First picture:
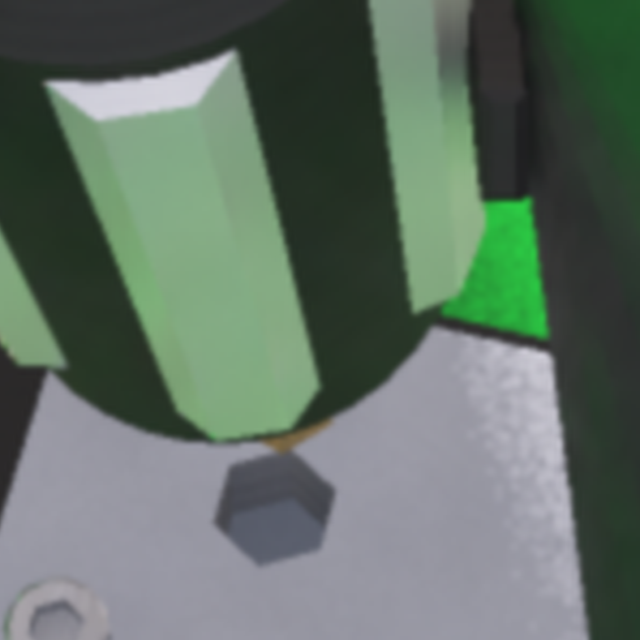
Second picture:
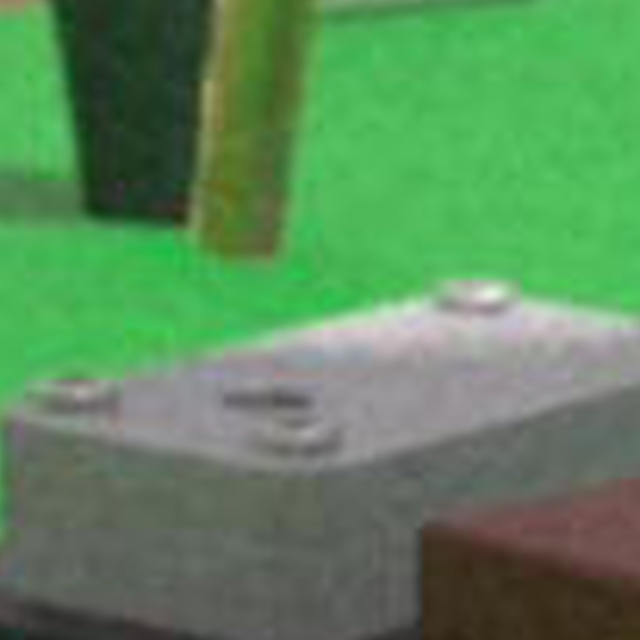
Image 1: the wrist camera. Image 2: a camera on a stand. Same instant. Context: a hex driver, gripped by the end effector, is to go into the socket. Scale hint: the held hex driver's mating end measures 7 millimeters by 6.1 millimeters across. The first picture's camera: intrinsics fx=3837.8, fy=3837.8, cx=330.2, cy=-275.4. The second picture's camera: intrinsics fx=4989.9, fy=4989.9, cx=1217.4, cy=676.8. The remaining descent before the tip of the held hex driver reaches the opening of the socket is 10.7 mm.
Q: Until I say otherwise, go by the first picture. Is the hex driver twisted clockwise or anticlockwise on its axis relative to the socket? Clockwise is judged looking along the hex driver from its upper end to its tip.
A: anticlockwise
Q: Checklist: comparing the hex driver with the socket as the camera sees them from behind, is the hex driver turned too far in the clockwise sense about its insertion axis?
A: No
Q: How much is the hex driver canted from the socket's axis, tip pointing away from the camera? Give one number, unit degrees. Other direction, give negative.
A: 10
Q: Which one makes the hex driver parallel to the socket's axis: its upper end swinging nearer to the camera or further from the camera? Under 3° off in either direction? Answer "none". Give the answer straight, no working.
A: further
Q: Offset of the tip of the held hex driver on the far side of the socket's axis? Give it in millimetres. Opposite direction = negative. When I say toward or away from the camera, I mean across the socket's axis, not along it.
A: 2.7
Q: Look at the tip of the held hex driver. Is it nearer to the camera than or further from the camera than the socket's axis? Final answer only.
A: further
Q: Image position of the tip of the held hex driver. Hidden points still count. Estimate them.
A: (282, 397)
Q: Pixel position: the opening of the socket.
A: (274, 507)
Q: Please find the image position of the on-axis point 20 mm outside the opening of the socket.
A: (268, 378)
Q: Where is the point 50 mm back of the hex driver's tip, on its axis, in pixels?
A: (213, 158)
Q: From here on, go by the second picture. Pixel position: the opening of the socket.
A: (265, 400)
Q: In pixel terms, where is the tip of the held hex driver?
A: (234, 249)
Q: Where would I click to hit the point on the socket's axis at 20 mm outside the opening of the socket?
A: (265, 125)
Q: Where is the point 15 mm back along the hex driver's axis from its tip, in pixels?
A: (262, 48)
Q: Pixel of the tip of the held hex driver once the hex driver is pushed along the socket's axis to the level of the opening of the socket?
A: (234, 395)
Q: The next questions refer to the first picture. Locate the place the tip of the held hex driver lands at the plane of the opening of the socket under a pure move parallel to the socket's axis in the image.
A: (285, 465)
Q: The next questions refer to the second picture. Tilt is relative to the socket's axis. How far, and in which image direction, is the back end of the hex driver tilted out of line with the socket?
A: 8° to the right
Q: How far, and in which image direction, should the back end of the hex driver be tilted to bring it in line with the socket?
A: 8° to the left
